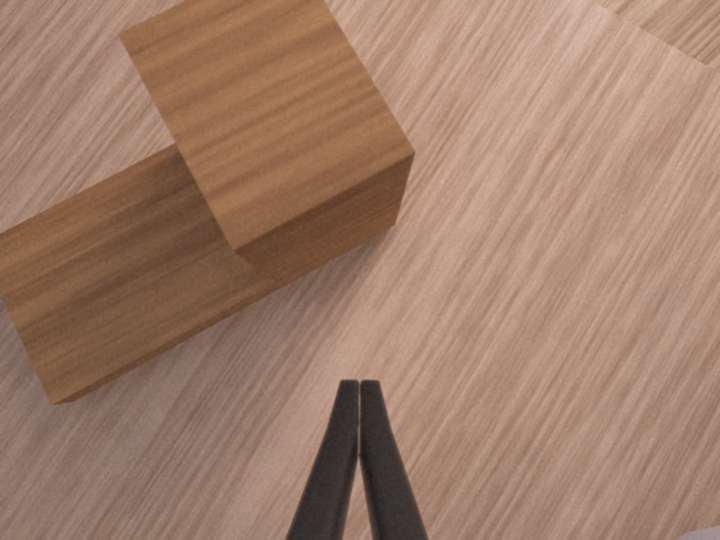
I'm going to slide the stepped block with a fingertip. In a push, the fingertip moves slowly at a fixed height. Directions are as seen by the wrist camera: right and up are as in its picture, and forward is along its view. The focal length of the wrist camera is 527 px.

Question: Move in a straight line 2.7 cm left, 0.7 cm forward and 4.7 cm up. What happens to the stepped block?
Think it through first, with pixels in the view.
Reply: The push goes from [359, 398] to [253, 203].
In the view, it goes mostly up.
The center of mass is at [243, 182]. Projected to the push's height, it's at [232, 166].
The push's line passes through the center of mass.
Pushing up, through the center of mass, slides it with almost no turn.
Answer: It slides along with almost no turn.

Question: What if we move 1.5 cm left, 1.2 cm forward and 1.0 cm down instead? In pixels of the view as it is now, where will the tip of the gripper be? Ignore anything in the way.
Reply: [301, 425]

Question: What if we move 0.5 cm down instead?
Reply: [359, 417]

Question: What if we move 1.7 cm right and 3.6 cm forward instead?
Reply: [415, 369]

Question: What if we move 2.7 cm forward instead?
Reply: [359, 375]

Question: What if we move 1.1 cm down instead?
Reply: [357, 444]
